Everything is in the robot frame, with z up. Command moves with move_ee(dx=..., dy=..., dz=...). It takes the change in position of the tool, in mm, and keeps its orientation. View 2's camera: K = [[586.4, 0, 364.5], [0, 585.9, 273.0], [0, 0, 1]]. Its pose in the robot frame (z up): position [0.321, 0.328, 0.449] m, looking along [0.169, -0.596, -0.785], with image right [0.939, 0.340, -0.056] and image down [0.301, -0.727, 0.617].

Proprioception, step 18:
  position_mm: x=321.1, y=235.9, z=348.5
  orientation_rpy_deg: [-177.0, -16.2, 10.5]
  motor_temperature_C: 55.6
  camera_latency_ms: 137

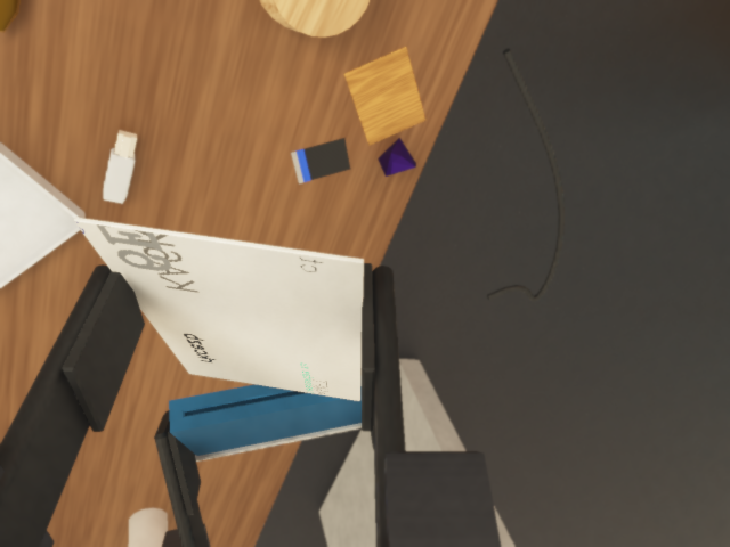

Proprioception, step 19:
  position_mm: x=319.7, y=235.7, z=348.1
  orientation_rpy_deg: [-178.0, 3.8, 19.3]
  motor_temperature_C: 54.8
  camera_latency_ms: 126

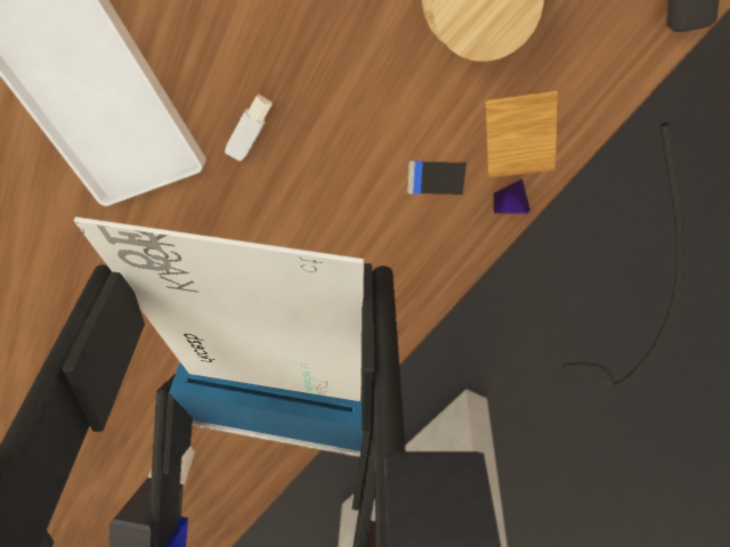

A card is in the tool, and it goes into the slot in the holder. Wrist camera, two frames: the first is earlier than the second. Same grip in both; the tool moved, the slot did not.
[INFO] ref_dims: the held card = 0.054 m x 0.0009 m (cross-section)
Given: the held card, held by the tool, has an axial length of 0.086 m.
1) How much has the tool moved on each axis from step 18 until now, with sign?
x=-1.4, y=-0.2, z=-0.4
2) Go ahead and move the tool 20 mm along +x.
move_ee(dx=20.0, dy=0.0, dz=0.0)
